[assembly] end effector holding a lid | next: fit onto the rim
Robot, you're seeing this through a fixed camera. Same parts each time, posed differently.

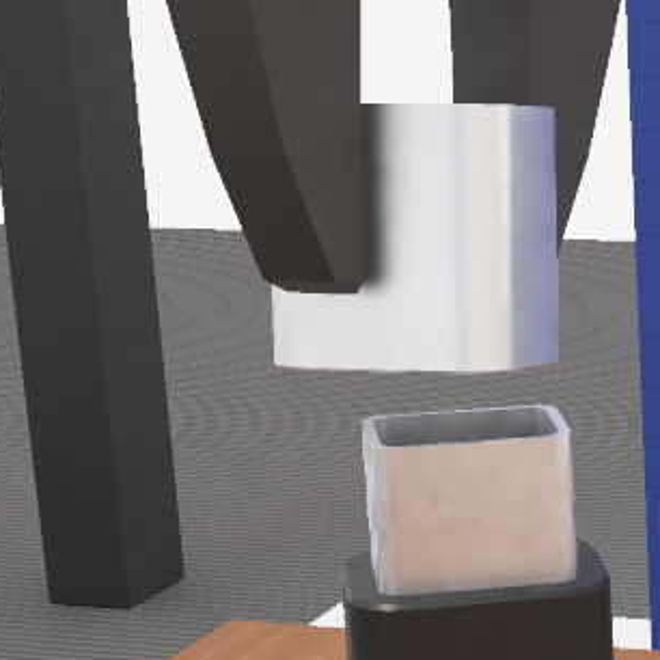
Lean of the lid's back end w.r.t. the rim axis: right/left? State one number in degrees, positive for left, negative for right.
-3

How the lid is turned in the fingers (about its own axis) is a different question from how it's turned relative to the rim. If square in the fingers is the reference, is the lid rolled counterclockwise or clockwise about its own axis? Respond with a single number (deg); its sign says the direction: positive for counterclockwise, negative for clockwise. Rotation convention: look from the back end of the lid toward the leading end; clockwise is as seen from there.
19

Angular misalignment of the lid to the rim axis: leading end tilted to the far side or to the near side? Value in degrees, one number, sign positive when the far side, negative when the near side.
-7

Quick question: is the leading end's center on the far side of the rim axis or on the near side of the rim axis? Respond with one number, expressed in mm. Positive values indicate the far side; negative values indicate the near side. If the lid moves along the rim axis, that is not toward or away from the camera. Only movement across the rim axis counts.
5

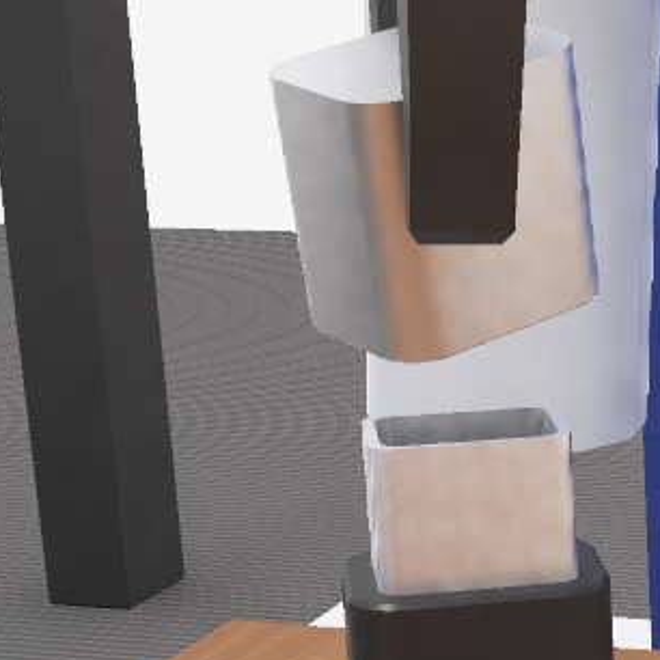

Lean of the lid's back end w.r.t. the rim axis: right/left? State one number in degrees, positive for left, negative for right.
4

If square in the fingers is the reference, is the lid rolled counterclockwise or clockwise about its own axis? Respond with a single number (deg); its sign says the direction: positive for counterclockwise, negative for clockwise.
28

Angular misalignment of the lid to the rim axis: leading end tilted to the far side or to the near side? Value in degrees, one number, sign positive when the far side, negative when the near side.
11

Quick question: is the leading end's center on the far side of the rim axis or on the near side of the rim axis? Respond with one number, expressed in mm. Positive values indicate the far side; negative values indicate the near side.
3

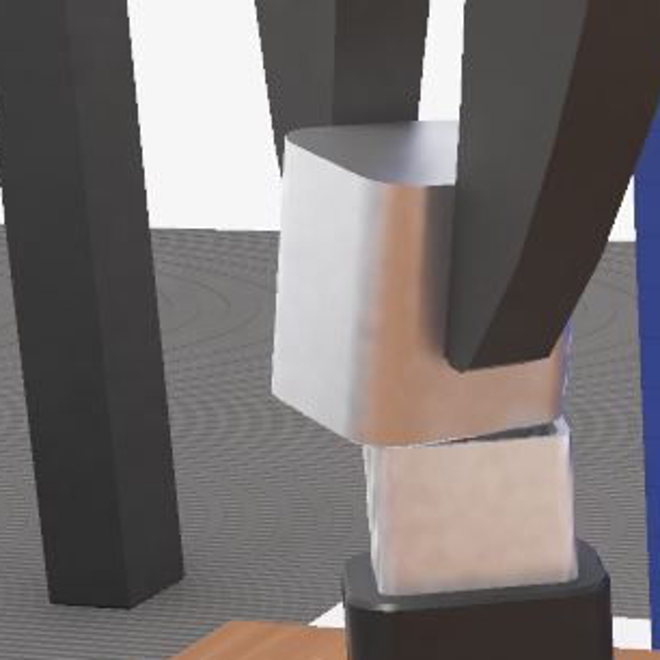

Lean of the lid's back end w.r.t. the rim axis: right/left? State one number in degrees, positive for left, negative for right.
-8

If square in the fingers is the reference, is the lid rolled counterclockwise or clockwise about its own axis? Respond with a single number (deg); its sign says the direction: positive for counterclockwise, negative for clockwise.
0

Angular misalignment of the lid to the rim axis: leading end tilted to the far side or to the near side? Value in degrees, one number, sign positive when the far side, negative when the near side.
7

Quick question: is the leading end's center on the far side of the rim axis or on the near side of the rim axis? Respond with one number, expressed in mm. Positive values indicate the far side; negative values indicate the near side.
0
